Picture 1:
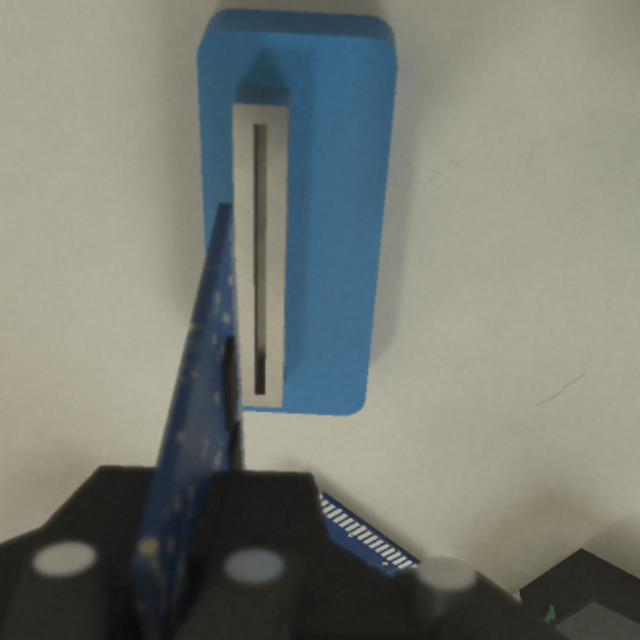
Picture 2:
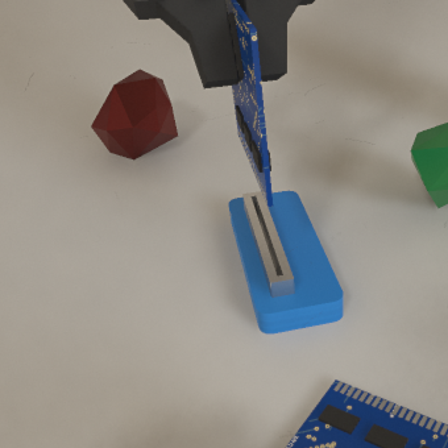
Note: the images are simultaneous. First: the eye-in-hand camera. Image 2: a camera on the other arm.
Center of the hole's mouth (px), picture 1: (260, 274)
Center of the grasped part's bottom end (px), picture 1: (234, 367)
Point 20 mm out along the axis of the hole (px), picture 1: (247, 360)
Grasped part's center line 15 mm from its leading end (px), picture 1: (220, 454)
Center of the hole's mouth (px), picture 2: (265, 232)
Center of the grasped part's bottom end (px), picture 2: (254, 167)
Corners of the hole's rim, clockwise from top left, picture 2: (251, 196), (256, 196), (283, 274), (277, 275)
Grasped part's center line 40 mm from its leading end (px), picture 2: (239, 37)
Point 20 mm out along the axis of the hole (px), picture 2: (260, 180)
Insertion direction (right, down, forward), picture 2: [0.02, 0.75, 0.66]
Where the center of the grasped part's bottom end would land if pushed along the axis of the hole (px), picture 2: (261, 229)
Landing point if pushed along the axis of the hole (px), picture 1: (252, 262)
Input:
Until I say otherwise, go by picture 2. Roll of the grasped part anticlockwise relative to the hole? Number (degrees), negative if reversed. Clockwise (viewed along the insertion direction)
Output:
1.3
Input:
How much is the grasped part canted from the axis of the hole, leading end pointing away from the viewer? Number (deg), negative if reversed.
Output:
0.3
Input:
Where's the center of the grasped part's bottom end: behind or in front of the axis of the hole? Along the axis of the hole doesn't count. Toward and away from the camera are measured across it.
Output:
Behind
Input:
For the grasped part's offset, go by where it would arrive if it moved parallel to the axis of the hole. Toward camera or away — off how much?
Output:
2.0 mm away from the camera.
